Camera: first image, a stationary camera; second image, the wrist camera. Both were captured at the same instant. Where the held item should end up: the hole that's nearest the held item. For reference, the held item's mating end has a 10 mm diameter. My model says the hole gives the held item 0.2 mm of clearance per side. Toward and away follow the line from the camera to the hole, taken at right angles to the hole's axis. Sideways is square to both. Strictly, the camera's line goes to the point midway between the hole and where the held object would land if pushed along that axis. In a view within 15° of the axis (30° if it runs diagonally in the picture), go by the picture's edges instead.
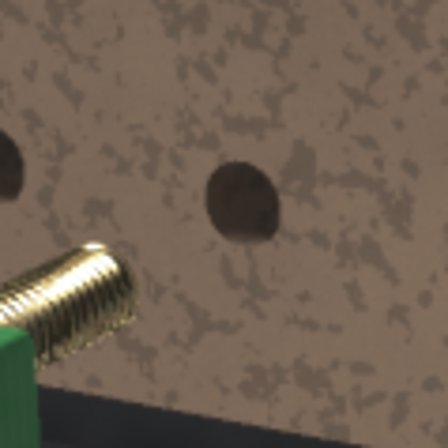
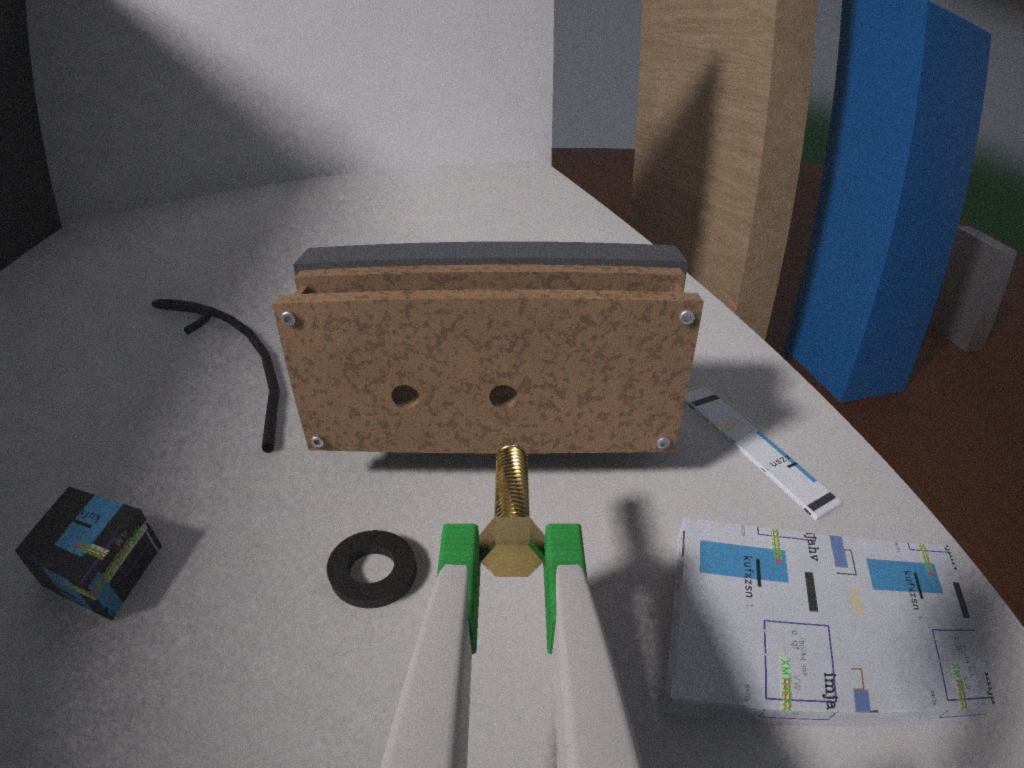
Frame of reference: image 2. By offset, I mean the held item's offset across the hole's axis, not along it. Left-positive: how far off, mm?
-3 mm

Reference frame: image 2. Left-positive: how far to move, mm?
3 mm
